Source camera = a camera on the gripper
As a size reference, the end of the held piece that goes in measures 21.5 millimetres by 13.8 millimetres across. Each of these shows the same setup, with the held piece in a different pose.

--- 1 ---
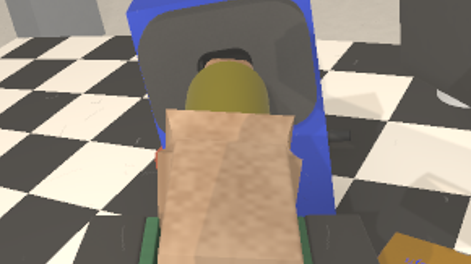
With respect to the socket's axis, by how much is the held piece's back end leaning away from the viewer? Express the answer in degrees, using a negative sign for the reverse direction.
1
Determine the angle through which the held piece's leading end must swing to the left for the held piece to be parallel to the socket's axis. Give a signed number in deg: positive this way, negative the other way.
-1
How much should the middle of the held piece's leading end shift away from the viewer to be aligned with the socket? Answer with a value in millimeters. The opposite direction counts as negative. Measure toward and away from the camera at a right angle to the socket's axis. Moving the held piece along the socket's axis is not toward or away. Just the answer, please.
2.2
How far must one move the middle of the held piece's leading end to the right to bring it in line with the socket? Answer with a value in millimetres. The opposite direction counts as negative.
0.3

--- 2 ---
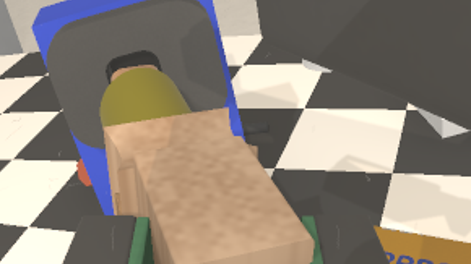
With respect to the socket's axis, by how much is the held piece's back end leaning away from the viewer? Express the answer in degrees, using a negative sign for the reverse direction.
0
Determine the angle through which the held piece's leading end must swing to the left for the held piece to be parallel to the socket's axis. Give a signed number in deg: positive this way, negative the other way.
-11
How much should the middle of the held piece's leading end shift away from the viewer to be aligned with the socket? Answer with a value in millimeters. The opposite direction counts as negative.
2.4
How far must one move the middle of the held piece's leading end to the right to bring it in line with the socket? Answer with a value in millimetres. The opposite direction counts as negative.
0.8

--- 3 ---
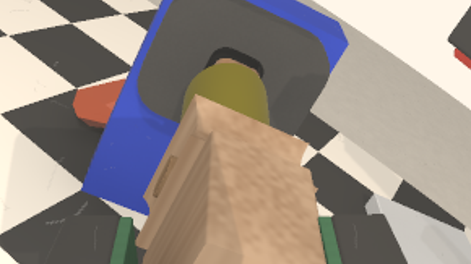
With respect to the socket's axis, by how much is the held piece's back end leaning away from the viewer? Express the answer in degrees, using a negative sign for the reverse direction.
0
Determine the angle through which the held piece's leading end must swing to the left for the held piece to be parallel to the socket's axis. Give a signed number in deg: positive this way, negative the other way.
0
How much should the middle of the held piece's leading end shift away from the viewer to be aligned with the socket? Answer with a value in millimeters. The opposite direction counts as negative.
0.3
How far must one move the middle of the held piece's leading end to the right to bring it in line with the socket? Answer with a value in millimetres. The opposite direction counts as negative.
0.0

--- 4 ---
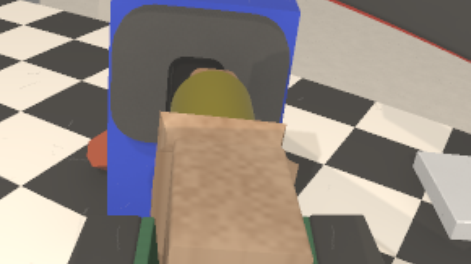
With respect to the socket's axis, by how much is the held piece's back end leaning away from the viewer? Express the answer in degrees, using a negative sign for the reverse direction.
-1
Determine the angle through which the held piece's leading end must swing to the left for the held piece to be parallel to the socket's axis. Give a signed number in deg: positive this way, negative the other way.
-3
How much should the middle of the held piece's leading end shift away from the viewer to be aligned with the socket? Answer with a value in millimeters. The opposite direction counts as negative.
-0.4
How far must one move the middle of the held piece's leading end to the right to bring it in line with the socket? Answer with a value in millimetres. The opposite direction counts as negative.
-4.8

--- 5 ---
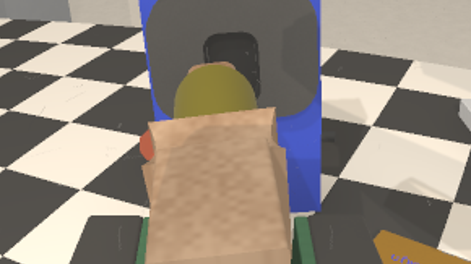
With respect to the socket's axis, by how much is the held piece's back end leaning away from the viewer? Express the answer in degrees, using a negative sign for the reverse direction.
1
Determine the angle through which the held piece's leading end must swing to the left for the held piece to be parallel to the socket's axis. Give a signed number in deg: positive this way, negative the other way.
-2
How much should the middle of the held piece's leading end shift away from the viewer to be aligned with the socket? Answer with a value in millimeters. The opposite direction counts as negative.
-3.2
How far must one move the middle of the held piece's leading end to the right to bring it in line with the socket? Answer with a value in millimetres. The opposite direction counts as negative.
5.1

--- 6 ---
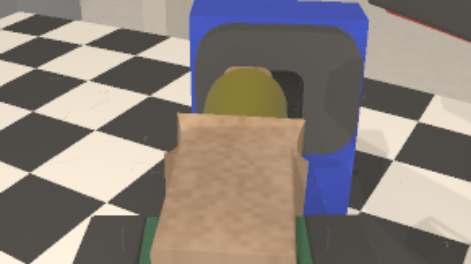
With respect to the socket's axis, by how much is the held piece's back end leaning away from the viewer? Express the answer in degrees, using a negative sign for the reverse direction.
0
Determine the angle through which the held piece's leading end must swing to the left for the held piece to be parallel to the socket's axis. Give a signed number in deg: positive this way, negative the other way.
3
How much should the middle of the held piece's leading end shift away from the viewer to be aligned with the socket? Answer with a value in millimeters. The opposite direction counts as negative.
7.7
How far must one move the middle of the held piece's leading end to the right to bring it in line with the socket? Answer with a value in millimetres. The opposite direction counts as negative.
8.4

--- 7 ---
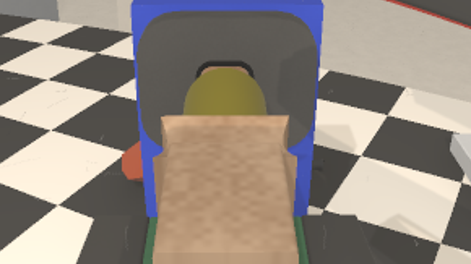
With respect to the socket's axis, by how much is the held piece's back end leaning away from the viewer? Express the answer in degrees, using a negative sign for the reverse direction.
0
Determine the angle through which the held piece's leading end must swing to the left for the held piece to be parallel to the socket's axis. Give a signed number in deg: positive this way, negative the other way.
0
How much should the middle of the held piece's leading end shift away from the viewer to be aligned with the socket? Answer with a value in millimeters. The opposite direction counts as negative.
0.0
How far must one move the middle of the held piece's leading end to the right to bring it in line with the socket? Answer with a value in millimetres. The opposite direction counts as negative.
0.0

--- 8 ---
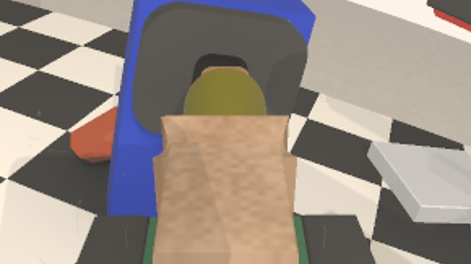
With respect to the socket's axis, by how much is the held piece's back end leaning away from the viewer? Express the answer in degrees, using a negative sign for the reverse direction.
-5
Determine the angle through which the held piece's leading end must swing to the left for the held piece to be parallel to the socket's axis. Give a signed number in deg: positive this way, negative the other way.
9
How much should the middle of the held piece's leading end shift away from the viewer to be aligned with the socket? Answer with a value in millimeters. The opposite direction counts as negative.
2.2
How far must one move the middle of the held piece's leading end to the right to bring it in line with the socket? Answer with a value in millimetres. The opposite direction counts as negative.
-1.4
